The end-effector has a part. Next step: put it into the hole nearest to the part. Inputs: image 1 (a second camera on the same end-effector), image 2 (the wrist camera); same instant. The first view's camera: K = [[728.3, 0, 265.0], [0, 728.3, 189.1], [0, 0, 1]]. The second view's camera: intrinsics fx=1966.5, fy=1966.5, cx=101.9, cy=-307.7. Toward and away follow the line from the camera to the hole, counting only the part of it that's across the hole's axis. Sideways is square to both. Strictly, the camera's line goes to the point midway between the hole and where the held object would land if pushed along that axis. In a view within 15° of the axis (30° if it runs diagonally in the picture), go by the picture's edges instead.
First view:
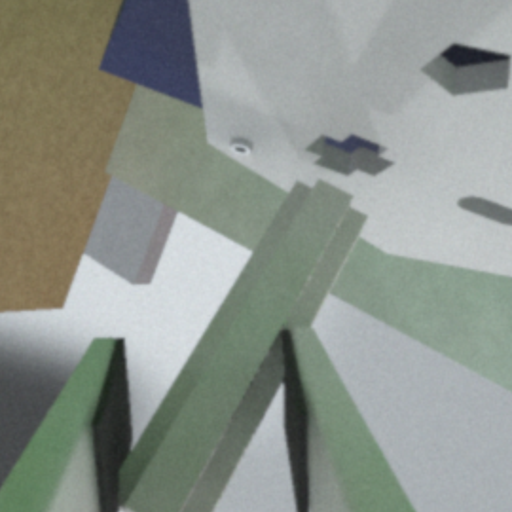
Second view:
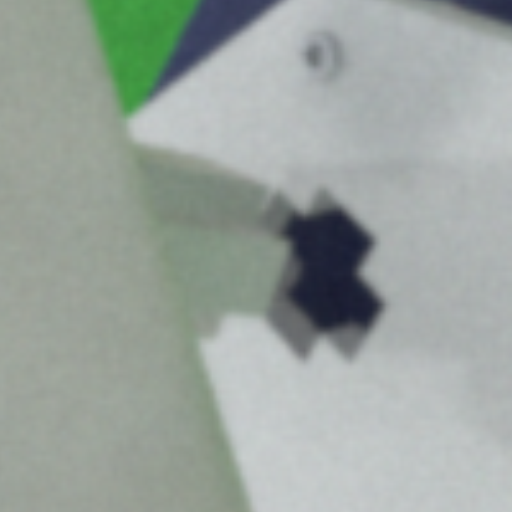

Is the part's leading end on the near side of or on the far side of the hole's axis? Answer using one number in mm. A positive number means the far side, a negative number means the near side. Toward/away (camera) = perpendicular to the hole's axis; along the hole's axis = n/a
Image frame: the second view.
3.9
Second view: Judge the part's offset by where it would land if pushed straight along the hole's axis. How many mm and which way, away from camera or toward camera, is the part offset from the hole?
3.9 mm away from the camera.
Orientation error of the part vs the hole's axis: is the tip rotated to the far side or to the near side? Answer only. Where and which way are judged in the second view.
far side
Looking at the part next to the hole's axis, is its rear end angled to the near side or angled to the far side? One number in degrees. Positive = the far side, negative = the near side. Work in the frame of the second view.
-16.6
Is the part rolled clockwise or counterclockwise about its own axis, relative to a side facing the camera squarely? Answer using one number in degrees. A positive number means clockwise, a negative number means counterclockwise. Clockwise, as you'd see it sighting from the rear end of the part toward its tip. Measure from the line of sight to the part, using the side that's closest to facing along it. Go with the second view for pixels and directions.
15.3
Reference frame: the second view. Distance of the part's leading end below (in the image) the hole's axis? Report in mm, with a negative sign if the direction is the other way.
-5.0
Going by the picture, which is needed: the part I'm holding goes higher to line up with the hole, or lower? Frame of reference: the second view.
lower
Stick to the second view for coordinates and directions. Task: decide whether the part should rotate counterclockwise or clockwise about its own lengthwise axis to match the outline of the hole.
clockwise
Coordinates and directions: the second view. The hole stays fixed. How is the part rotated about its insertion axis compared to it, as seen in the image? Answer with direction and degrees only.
counterclockwise 20.4 degrees
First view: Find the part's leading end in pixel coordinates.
[329, 207]
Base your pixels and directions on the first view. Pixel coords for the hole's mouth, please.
[349, 156]
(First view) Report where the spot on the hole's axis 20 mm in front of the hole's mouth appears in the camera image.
[334, 249]
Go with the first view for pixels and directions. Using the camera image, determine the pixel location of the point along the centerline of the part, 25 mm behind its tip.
[272, 307]
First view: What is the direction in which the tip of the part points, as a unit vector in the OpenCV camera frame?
[0.47, -0.73, 0.50]
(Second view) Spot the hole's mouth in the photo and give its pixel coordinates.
[312, 274]
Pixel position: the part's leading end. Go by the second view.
[211, 248]
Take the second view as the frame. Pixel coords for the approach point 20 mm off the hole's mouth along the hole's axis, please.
[179, 313]
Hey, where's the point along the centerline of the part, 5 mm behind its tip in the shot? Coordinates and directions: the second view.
[187, 244]
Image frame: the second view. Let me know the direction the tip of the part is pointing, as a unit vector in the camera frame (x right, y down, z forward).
[0.51, 0.29, 0.81]
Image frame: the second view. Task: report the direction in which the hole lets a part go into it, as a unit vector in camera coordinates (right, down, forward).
[0.70, 0.03, 0.71]
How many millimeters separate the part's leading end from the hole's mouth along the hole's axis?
9.1 mm
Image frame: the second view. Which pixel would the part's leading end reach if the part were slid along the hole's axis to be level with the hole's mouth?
[270, 232]
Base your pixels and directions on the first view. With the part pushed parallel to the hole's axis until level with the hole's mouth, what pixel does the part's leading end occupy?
[335, 167]
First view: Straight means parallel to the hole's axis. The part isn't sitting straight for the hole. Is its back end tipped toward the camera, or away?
Toward
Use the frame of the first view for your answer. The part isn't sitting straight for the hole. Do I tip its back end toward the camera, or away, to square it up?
Away
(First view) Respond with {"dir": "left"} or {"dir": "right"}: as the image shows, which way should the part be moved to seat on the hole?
{"dir": "right"}
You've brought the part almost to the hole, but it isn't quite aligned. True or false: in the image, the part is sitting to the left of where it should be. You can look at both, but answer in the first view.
True
